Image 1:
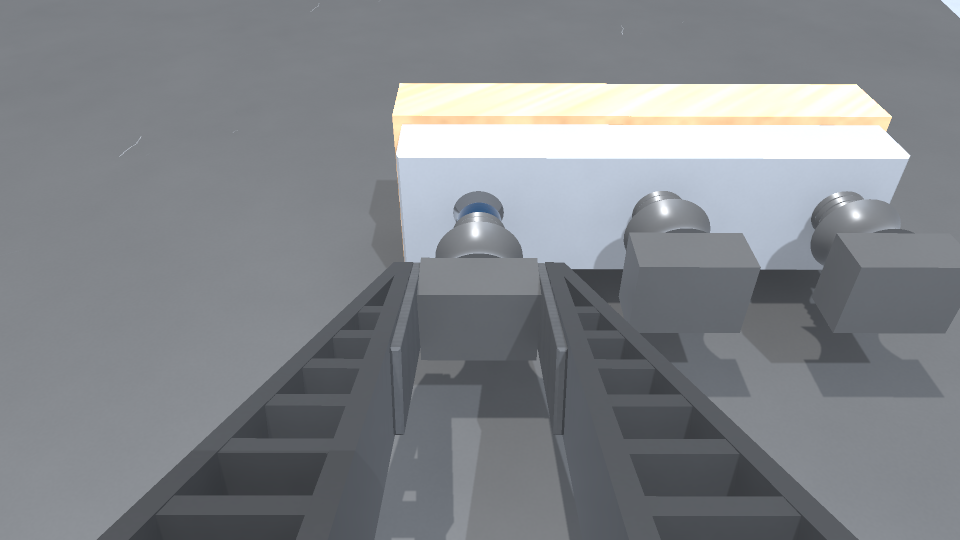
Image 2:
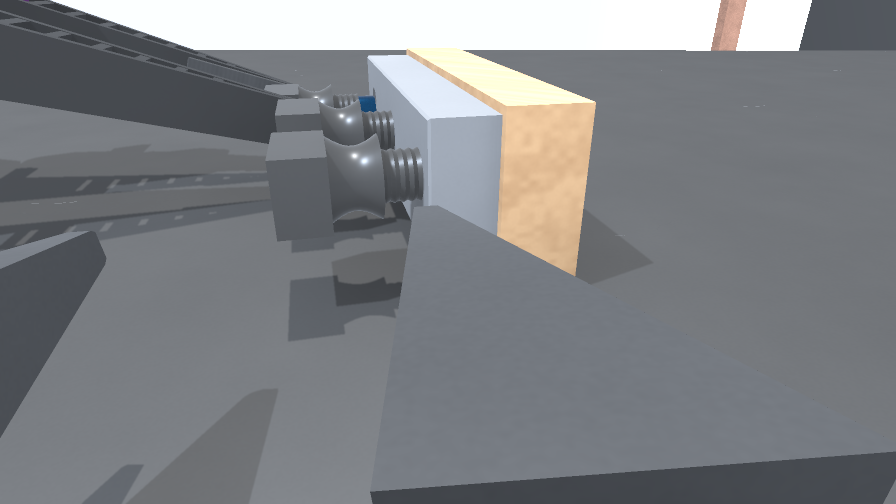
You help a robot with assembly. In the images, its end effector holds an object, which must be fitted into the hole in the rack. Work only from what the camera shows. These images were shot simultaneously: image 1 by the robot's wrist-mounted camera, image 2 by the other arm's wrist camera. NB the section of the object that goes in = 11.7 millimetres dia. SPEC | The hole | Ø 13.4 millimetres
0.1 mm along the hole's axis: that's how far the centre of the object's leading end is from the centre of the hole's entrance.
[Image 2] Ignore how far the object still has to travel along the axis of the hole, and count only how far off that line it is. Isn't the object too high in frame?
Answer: No

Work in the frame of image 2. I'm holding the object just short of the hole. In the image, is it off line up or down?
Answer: down

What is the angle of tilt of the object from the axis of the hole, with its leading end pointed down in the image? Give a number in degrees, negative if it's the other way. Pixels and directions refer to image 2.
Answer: 0

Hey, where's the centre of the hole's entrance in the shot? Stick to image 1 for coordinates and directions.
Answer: (478, 212)

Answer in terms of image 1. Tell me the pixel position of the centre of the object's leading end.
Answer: (479, 220)

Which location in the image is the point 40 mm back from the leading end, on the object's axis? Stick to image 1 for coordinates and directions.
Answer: (478, 321)

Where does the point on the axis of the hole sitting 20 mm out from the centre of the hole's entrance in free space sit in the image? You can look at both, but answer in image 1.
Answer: (478, 258)

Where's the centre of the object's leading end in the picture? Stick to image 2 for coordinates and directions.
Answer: (374, 110)

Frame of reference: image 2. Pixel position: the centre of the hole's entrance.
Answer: (374, 104)

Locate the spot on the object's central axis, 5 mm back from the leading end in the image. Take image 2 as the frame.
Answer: (362, 110)

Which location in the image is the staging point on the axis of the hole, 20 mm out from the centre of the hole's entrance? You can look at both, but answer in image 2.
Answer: (325, 106)

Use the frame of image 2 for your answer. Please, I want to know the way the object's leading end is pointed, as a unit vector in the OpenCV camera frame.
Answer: [0.97, -0.10, 0.21]

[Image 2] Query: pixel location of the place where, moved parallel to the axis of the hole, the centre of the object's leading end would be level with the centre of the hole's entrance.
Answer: (375, 110)

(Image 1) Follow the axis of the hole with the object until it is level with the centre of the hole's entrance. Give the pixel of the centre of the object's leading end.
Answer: (479, 219)
